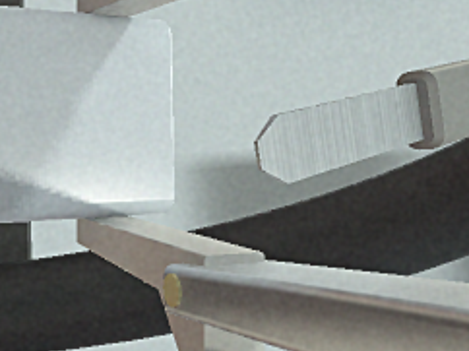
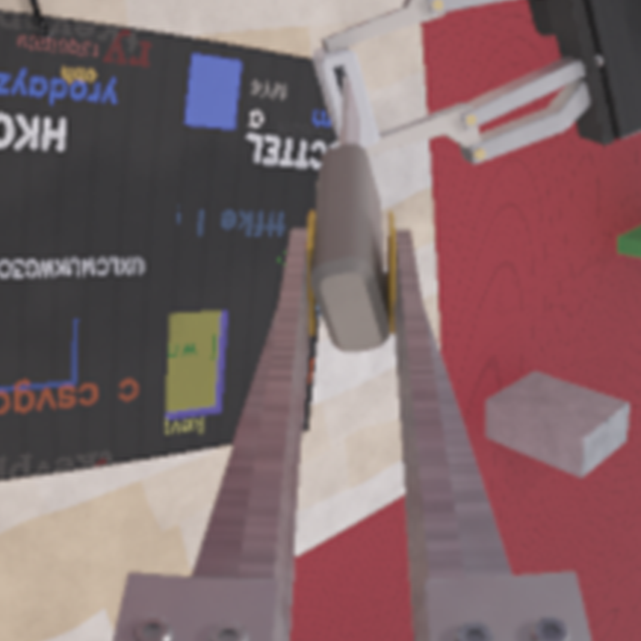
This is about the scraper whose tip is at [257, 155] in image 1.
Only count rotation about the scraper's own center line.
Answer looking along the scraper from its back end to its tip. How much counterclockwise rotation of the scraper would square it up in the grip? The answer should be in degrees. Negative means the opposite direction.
-14.4

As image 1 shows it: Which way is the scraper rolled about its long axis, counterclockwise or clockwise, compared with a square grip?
clockwise

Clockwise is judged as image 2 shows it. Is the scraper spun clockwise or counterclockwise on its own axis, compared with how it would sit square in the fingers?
counterclockwise

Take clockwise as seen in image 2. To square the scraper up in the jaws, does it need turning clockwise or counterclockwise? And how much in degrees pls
14.4° clockwise
